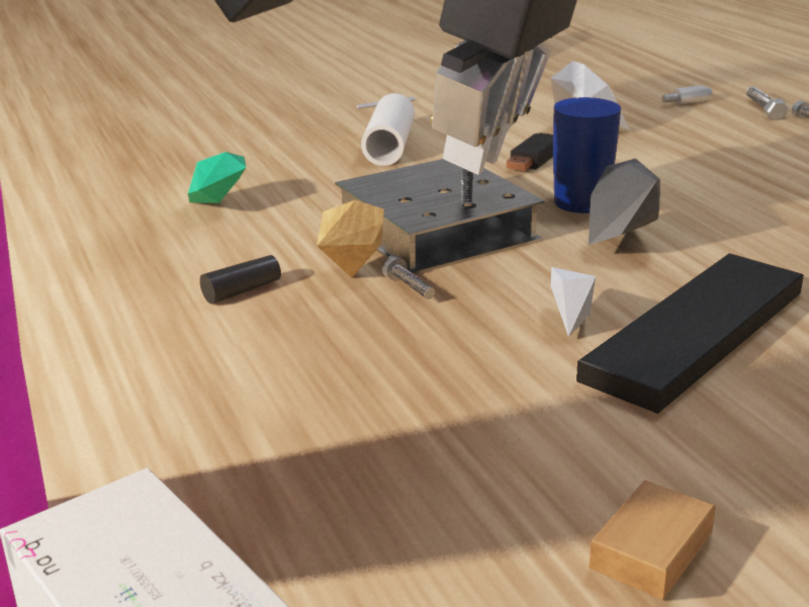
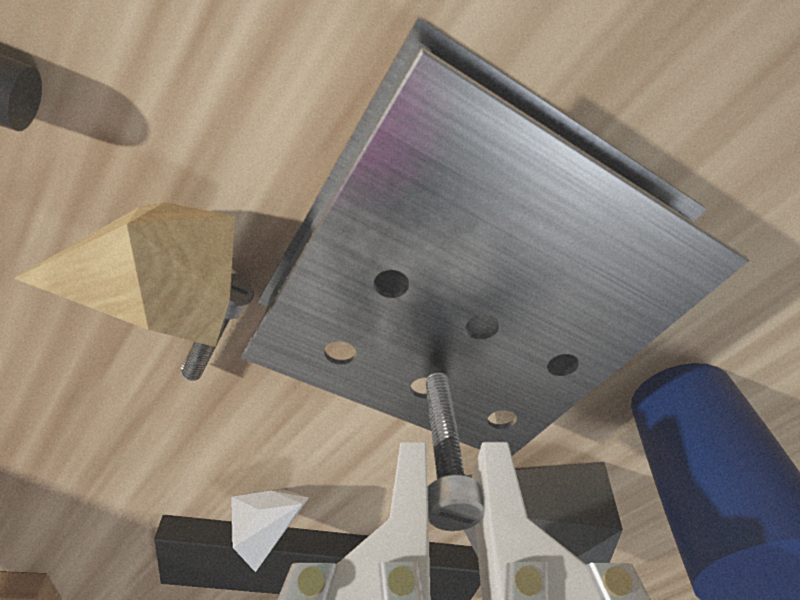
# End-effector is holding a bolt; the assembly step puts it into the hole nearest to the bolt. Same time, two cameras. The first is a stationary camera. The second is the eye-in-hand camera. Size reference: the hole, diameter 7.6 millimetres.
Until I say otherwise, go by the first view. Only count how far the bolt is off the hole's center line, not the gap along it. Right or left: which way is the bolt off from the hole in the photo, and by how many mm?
Left, 1.6 mm
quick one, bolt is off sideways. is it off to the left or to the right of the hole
to the left
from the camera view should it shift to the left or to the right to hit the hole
to the right
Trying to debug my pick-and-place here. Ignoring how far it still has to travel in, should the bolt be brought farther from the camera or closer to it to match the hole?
Closer
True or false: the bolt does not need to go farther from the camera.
True
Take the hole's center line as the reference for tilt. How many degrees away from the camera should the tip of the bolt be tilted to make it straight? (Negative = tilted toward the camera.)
3°
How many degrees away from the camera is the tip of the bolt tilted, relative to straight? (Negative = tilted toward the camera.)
-3°
